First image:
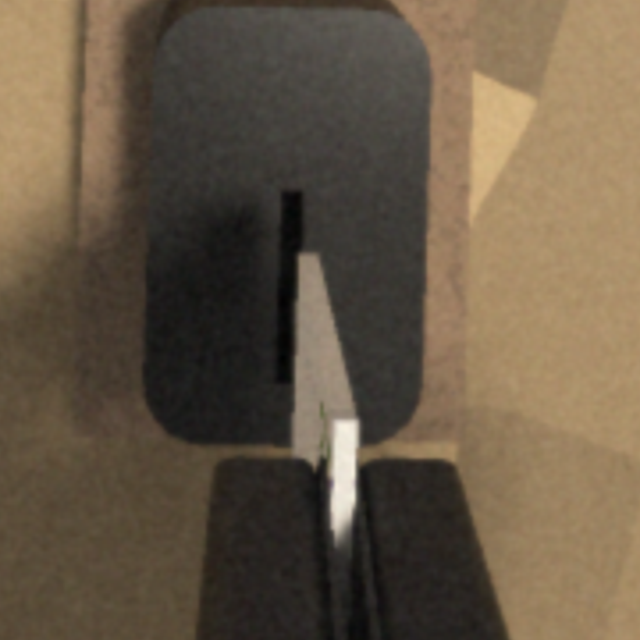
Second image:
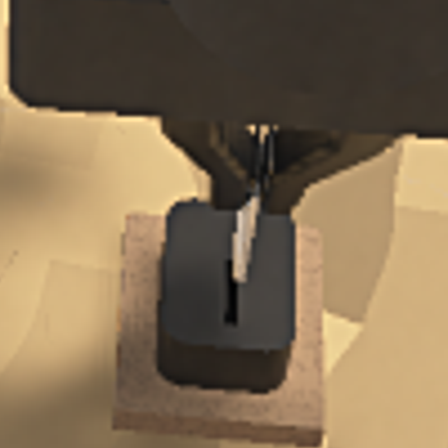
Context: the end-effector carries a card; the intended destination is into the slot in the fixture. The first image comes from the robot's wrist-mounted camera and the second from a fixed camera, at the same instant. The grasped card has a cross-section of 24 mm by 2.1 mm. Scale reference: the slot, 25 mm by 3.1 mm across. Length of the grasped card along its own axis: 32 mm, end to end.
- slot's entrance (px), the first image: (289, 287)
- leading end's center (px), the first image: (304, 359)
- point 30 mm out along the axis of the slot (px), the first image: (315, 425)
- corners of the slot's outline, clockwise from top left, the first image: (281, 189), (304, 190), (298, 384), (274, 384)
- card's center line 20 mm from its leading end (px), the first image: (325, 471)
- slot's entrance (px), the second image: (231, 292)
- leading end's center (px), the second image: (239, 249)
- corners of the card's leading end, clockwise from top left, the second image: (236, 217), (244, 218), (243, 281), (235, 281)
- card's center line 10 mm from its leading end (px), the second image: (244, 223)
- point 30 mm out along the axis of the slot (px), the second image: (245, 217)
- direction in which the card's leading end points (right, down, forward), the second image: [0.05, 0.66, 0.75]
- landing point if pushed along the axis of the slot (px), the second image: (231, 292)
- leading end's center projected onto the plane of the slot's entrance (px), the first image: (291, 286)
